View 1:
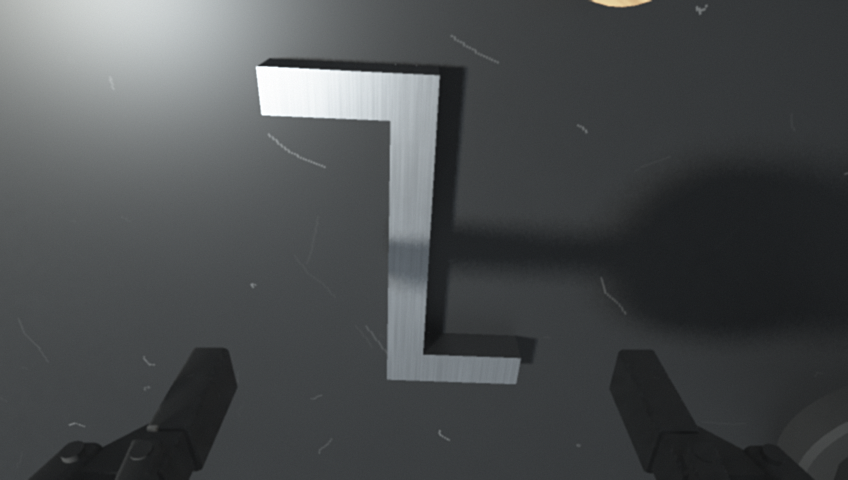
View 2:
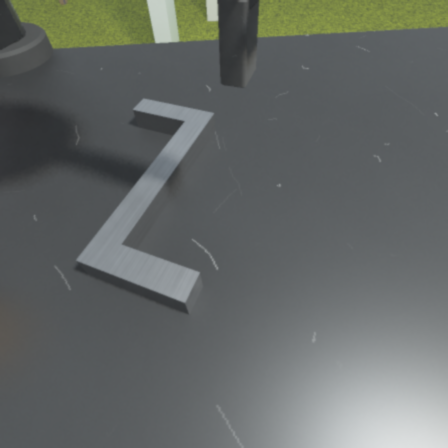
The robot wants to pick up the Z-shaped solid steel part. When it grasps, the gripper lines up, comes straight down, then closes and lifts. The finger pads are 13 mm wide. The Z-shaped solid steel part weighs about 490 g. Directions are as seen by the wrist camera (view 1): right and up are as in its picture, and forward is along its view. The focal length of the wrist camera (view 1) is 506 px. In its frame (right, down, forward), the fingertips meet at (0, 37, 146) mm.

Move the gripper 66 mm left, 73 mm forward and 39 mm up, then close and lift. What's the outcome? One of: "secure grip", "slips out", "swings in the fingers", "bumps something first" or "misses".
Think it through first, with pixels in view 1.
Open fingertips: (144, 235) and (397, 237)
Their height above the table: 4 mm
Way in: a finger hits the Z-shaped solid steel part at (397, 266).
Answer: bumps something first

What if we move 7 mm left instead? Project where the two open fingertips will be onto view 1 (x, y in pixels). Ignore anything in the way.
(208, 368) and (587, 370)

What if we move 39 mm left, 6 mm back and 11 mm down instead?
(87, 413) and (481, 415)

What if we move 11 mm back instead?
(217, 379) and (629, 381)

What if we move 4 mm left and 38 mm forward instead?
(262, 342) and (563, 343)

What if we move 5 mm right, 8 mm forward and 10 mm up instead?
(259, 330) and (619, 331)

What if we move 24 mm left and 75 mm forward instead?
(242, 324) and (492, 325)

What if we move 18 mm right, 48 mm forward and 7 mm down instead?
(327, 355) and (613, 356)

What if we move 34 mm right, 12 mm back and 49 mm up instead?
(346, 193) and (760, 195)
